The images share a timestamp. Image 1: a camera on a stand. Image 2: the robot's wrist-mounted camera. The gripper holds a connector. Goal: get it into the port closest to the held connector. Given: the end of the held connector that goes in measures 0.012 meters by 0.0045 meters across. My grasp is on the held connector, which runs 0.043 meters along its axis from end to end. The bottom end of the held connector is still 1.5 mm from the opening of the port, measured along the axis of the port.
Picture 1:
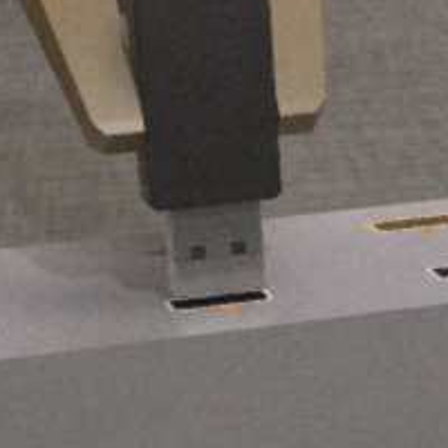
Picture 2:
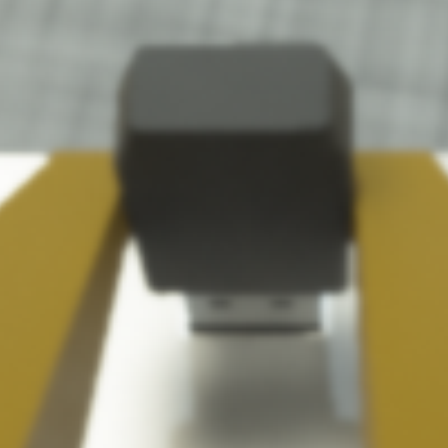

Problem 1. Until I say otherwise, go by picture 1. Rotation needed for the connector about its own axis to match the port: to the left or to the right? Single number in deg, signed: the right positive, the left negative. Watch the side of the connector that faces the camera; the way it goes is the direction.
0
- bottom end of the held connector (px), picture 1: (218, 289)
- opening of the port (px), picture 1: (219, 300)
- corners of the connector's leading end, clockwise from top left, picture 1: (169, 290), (259, 279), (267, 287), (176, 298)
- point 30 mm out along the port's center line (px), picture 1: (202, 71)
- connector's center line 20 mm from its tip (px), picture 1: (206, 137)
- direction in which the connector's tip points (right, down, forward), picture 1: [0.04, 0.95, 0.32]
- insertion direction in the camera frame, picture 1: [0.04, 0.95, 0.32]
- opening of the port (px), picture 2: (254, 305)
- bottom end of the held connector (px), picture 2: (253, 300)
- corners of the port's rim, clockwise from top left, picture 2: (186, 278), (323, 278), (323, 332), (184, 333)
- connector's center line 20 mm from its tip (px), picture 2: (244, 214)
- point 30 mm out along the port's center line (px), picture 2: (239, 170)
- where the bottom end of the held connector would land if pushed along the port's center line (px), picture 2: (254, 306)
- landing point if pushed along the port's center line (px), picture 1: (218, 300)
